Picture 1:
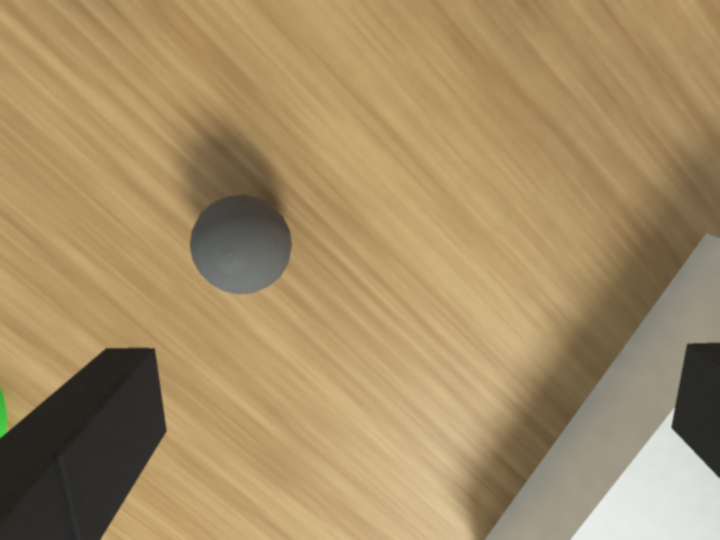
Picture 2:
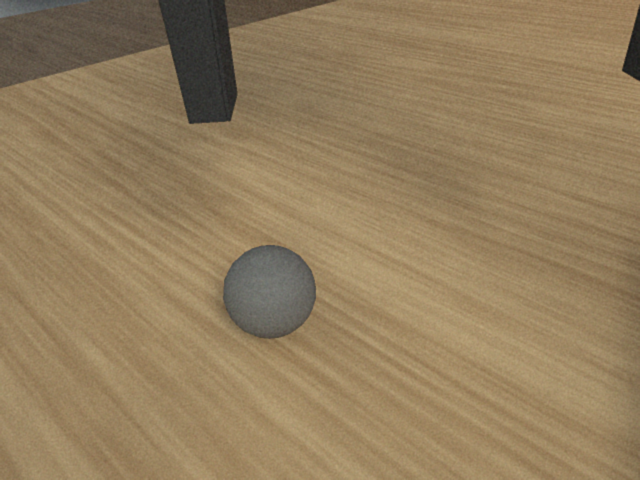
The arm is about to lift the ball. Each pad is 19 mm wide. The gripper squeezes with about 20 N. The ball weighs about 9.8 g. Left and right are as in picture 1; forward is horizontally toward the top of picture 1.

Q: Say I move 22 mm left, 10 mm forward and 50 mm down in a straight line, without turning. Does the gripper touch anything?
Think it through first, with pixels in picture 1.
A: Path of the gripper's tip: [418, 388] to [322, 266]
Height above the table: 85 mm to 36 mm
Nothing is in the way.
Answer: No.
